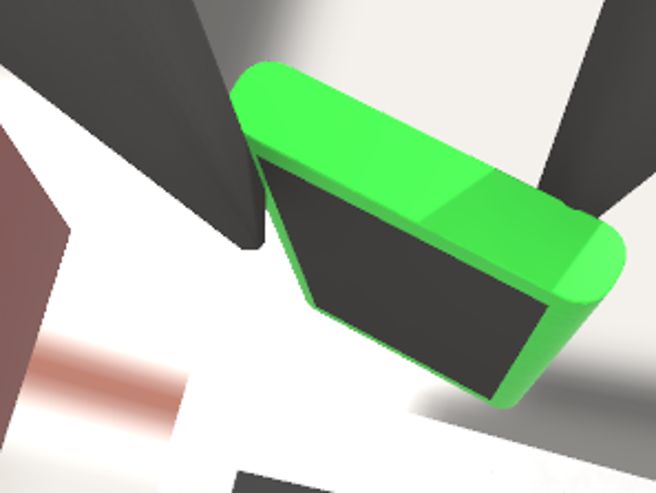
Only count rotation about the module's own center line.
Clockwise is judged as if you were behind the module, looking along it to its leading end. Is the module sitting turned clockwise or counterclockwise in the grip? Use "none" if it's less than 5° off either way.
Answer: Clockwise

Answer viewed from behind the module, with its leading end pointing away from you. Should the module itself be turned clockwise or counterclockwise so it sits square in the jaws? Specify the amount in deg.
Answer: 29° counterclockwise

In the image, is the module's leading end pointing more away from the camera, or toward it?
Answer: Away

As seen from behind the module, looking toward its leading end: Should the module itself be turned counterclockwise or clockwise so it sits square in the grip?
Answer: Counterclockwise

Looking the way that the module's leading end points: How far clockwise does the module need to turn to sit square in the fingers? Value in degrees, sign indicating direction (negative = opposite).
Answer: -29
